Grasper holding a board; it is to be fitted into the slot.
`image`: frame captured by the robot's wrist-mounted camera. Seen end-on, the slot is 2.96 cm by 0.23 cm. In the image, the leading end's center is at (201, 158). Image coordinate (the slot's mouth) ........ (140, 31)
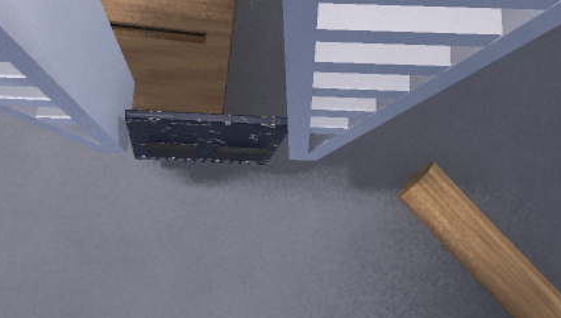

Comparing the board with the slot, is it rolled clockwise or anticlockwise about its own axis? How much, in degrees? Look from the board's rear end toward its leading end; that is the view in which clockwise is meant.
anticlockwise, 4°
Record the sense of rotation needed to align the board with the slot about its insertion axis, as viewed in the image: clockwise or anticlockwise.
clockwise
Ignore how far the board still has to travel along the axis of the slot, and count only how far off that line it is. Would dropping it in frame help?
No
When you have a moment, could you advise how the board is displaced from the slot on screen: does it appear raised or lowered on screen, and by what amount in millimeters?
Lowered, 28.9 mm
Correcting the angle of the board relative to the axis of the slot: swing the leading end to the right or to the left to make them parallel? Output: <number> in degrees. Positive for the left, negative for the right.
-6
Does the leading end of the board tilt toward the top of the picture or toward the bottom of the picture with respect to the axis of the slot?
down
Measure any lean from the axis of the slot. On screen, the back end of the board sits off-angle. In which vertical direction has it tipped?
Up
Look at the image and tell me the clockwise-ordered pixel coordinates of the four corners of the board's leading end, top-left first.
(135, 152), (266, 158), (265, 165), (135, 159)
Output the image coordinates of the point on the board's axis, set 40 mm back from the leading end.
(208, 120)
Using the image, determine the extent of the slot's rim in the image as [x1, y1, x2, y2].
[75, 19, 205, 43]
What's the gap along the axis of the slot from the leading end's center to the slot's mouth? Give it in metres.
Unclear from nearly end-on: roughly 0.0000 to 0.0140 m. A look from the side would help.
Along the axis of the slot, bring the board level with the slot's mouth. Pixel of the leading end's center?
(202, 158)
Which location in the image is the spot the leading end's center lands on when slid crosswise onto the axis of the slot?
(137, 29)
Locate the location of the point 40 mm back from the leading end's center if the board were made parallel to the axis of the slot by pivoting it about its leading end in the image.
(185, 163)
